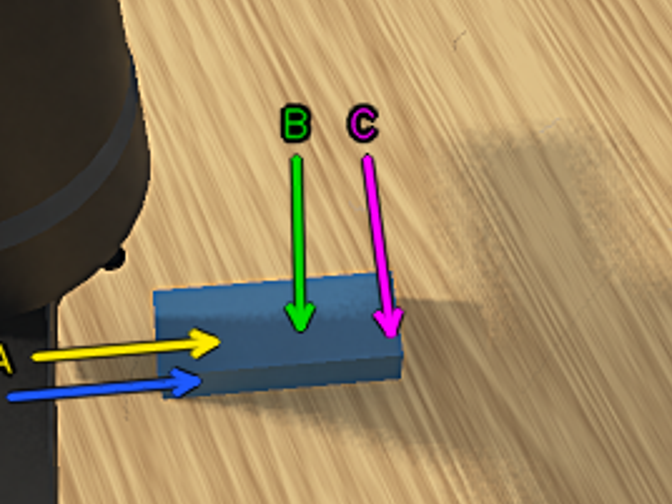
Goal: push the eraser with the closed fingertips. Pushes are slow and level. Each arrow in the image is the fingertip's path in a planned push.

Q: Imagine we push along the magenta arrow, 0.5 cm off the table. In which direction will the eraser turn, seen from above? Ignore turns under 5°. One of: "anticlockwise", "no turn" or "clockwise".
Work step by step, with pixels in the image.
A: The push goes from (367, 159) to (390, 333).
In the image, it goes mostly down.
The center of mass is at (277, 335).
The push's line passes right of the center of mass.
Pushing down, right of the center of mass, turns it clockwise.
Answer: clockwise
